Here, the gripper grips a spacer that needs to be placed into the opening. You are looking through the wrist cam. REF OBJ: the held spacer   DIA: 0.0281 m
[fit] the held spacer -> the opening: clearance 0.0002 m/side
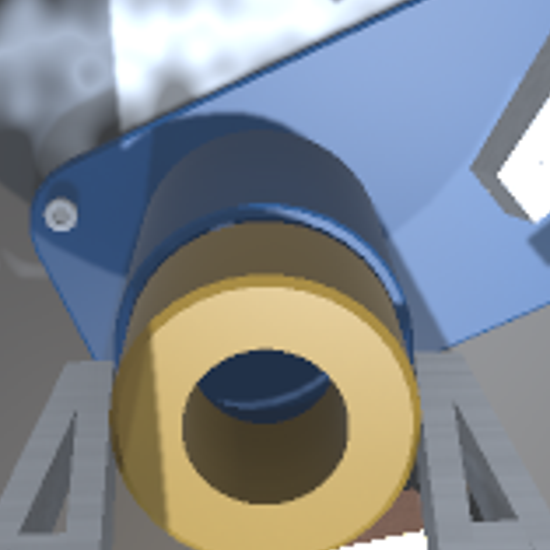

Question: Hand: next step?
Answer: It's lined up and straight, so slide it straight in.
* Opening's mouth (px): x=263, y=351
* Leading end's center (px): x=263, y=355
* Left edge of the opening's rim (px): x=126, y=355
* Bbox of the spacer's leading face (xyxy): [126, 221, 401, 481]
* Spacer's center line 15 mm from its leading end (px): x=265, y=409
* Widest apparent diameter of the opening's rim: 276 px
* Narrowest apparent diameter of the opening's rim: 259 px
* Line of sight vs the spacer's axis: 19.2°
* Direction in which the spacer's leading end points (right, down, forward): [-0.01, -0.34, 0.94]
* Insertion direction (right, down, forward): [-0.01, -0.34, 0.94]
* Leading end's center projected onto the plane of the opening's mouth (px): x=263, y=351
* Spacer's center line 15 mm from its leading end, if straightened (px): x=265, y=409
